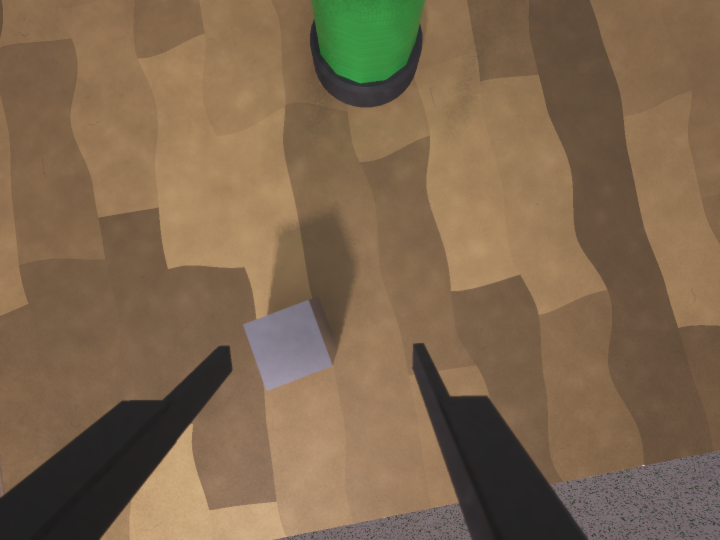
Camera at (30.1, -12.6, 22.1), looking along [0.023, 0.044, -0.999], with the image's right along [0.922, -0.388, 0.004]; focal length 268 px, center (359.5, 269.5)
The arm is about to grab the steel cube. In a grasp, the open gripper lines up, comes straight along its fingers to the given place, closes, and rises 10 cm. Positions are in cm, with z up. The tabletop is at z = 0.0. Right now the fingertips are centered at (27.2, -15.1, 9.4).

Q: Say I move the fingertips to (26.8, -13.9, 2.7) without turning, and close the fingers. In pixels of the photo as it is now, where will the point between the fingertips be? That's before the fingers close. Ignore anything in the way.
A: (323, 316)

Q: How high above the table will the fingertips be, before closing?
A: 2.7 cm

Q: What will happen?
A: A finger hits the steel cube on the way in.
